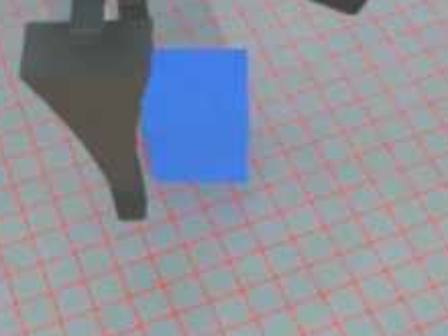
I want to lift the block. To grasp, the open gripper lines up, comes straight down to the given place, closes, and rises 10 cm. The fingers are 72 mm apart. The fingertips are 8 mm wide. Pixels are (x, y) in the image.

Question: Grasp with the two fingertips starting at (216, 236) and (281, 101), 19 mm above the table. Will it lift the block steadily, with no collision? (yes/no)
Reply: no
